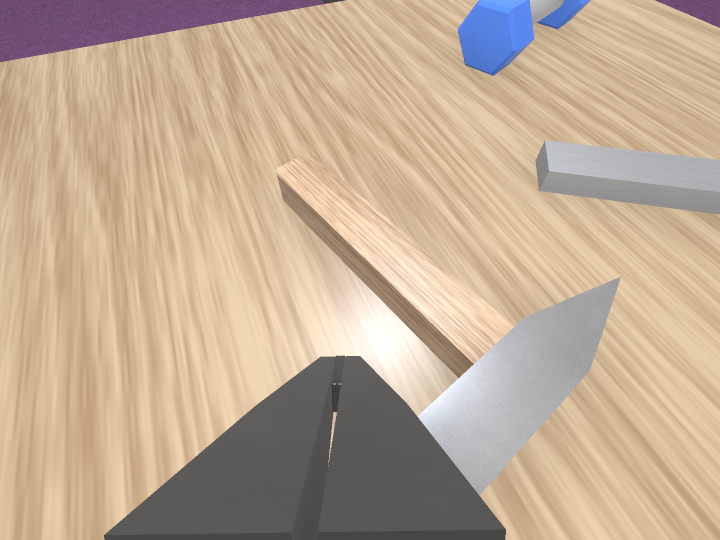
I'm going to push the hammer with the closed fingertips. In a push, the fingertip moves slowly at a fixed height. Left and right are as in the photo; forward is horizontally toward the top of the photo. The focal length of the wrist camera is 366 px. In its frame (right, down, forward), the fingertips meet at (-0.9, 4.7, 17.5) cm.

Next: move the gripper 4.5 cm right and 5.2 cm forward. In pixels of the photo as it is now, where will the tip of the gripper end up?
(424, 277)

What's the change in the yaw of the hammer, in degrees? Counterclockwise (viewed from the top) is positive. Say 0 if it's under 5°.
-24

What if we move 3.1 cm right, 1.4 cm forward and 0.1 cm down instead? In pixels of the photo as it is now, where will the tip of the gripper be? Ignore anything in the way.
(403, 341)

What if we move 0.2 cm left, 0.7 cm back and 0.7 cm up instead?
(334, 377)
